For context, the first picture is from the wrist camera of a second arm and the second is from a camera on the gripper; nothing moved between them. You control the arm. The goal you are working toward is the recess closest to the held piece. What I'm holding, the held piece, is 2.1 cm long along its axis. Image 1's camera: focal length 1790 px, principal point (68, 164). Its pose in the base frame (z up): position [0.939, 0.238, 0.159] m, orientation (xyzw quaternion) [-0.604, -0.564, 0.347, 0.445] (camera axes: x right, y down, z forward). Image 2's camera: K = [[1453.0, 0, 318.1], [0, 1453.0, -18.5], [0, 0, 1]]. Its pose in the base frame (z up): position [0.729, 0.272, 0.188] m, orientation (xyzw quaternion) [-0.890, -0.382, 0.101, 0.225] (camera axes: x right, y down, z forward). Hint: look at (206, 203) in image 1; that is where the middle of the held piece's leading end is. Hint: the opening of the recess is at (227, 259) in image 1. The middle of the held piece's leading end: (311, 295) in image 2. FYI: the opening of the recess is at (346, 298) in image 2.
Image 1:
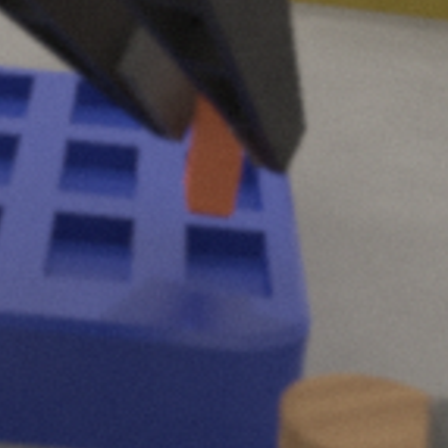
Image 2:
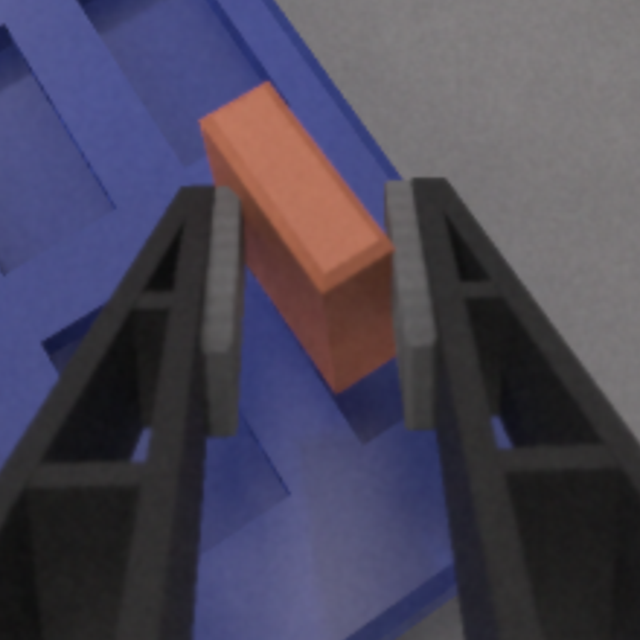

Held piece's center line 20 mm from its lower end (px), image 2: (294, 185)
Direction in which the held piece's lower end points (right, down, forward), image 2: [0.06, 0.61, 0.79]

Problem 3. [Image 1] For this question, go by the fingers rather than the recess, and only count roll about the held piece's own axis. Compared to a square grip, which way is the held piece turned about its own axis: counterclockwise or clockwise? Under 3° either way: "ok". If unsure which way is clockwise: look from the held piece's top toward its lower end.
Counterclockwise
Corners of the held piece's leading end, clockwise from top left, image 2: (240, 240), (284, 213), (386, 354), (339, 384)

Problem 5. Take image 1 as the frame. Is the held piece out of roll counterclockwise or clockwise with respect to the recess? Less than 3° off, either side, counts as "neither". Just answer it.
neither
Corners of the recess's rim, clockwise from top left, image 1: (184, 223), (265, 231), (273, 298), (184, 290)
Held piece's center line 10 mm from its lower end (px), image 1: (216, 137)
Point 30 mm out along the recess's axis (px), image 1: (251, 70)
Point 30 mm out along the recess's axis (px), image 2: (349, 188)

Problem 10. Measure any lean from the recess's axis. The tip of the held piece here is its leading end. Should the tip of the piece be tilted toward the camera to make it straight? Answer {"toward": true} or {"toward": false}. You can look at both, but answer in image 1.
{"toward": false}

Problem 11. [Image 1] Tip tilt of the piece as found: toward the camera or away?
As found, the tip is tilted 9.5° toward the camera.
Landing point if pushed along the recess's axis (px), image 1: (200, 257)
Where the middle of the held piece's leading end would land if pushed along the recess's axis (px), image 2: (312, 322)
